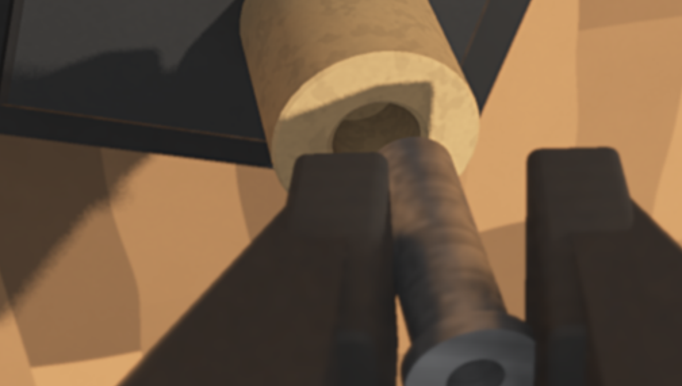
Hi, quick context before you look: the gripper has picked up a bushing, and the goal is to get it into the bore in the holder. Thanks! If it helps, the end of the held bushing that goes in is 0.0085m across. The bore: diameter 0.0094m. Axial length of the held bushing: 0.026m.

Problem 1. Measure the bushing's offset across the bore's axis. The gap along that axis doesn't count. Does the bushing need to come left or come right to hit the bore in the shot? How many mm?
Left, 1.9 mm
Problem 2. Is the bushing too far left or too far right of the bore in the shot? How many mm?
Right, 1.9 mm
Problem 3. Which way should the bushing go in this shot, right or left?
It should go left.
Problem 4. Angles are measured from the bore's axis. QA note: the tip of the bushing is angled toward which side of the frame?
Right
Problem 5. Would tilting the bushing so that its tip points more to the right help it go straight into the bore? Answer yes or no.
no
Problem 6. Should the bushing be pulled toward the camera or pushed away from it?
pushed
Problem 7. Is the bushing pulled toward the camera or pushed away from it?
pulled
